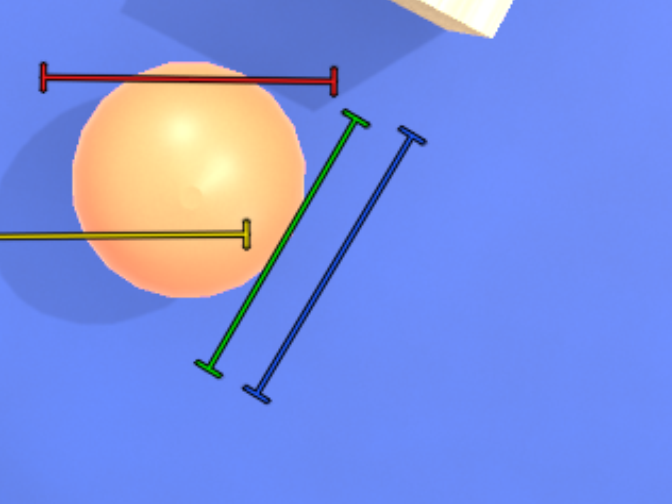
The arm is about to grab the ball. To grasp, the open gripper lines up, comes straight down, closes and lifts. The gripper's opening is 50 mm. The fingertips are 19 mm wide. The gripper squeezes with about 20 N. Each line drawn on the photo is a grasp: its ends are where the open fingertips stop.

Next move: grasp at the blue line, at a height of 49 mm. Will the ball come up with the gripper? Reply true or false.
false
